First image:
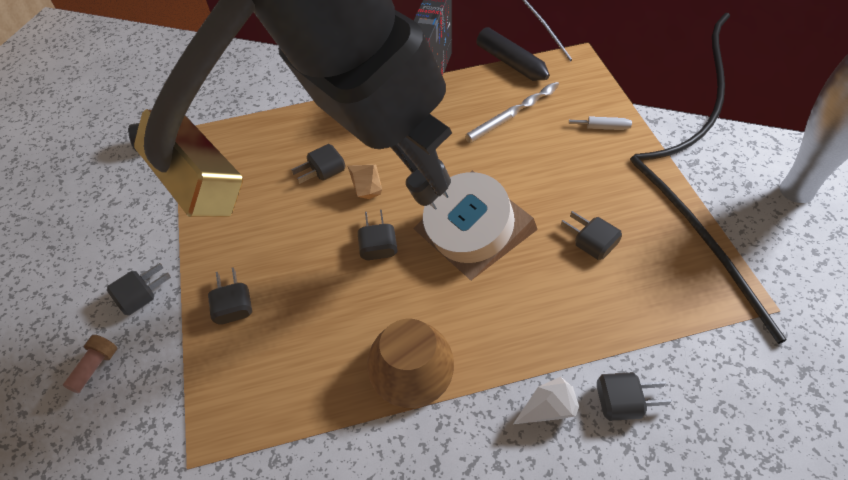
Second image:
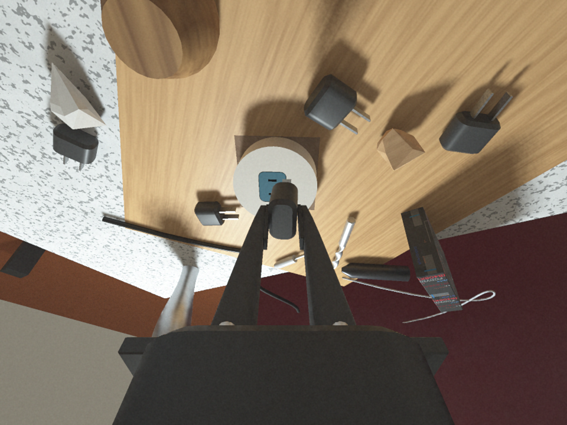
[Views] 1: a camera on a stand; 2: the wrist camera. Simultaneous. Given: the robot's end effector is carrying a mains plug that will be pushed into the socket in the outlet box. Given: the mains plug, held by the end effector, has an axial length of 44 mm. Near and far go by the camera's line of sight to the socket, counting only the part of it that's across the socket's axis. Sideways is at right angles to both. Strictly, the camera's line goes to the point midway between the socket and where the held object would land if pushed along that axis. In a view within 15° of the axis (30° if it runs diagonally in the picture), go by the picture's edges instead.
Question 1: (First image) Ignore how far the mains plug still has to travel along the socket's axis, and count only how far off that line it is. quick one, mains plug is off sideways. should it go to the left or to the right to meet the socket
to the right

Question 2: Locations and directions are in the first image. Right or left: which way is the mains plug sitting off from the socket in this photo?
left

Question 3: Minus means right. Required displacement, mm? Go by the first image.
-14.9 mm

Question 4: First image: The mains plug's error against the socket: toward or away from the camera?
Away

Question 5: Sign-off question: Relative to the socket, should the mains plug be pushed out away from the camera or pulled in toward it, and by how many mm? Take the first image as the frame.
In toward the camera, 8.5 mm
